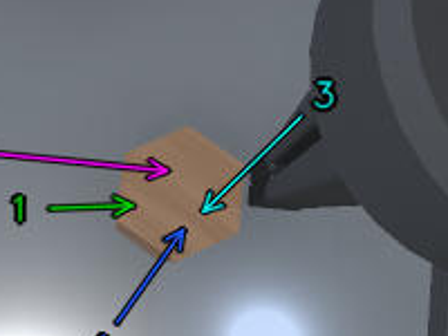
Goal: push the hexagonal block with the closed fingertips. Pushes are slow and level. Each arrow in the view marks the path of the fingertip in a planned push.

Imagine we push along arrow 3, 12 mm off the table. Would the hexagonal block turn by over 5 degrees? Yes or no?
Yes
